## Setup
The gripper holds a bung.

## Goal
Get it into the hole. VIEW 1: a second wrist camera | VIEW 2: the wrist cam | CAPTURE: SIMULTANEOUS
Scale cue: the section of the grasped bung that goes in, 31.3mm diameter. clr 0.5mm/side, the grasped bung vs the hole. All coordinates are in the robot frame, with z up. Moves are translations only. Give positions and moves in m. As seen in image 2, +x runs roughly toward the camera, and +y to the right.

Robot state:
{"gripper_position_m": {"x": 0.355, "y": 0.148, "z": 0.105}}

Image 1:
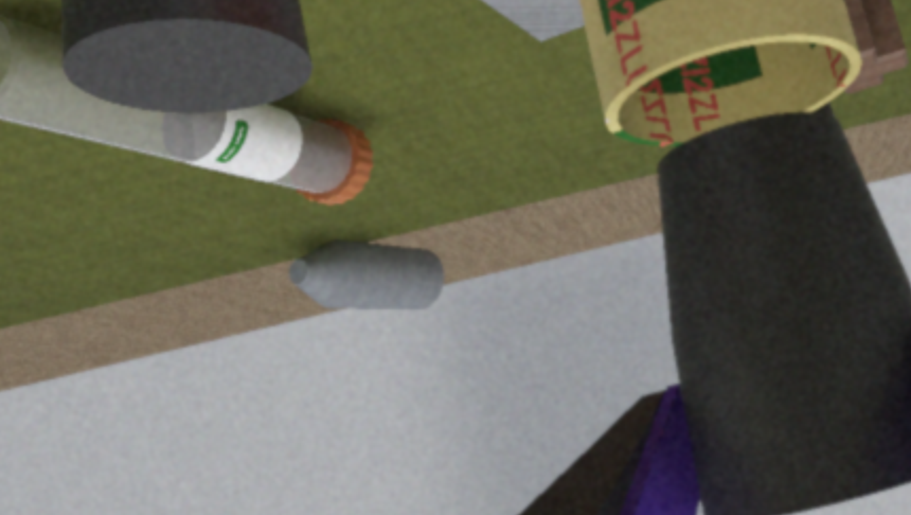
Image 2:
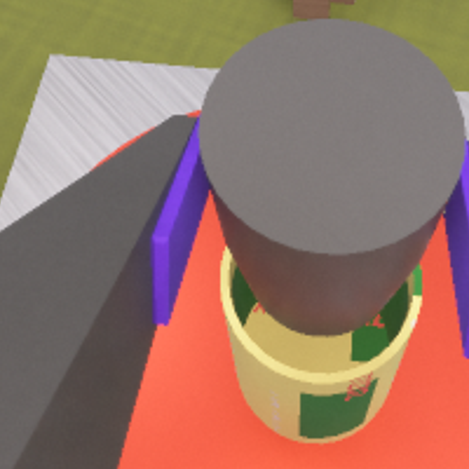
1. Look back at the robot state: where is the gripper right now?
{"x": 0.355, "y": 0.148, "z": 0.105}
